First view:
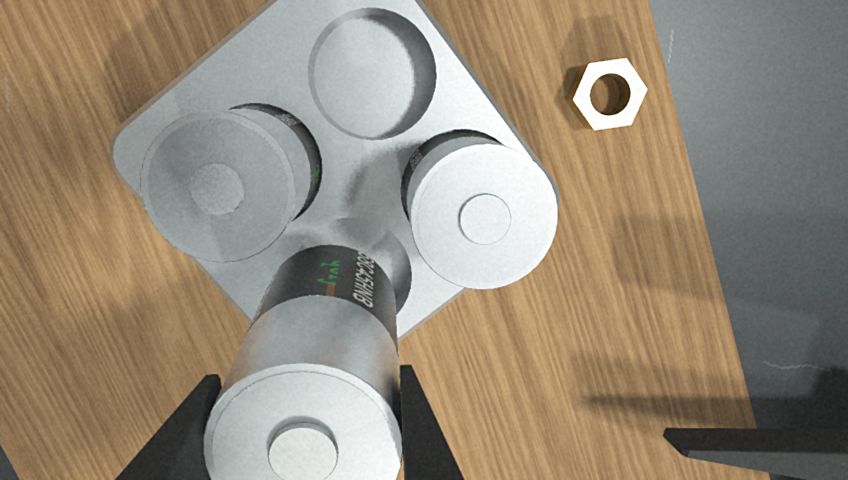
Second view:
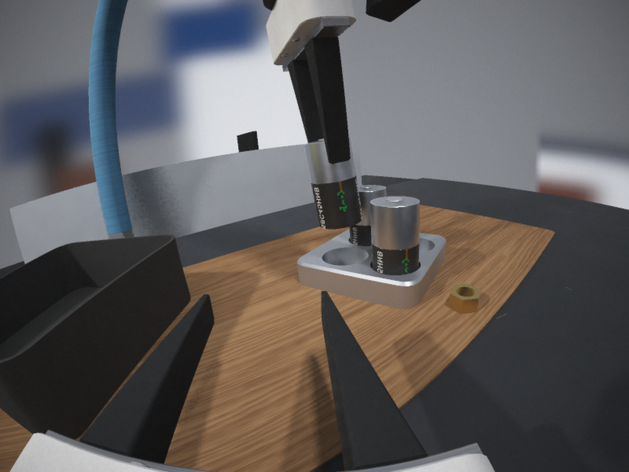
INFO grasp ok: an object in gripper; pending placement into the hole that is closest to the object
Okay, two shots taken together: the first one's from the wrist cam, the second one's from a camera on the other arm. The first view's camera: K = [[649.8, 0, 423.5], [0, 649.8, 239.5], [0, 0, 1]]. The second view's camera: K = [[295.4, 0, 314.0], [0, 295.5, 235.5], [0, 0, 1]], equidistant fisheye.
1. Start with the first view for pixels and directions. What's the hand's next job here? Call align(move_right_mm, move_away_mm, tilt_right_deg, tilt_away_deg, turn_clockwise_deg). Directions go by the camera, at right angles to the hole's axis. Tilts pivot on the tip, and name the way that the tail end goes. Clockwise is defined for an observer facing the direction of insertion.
align(3.6, -1.2, -2, -5, 0)
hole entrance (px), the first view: (351, 277)
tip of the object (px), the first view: (331, 305)
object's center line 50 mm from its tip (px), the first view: (310, 414)
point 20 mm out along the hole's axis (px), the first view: (347, 297)
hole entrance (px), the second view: (345, 255)
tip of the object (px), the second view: (340, 221)
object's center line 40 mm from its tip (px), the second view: (331, 168)
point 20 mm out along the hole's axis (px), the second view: (343, 230)
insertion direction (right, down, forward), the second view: [0.10, 0.95, 0.31]
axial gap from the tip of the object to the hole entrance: 26.4 mm
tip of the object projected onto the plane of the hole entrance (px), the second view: (343, 254)
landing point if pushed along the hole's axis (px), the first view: (338, 278)
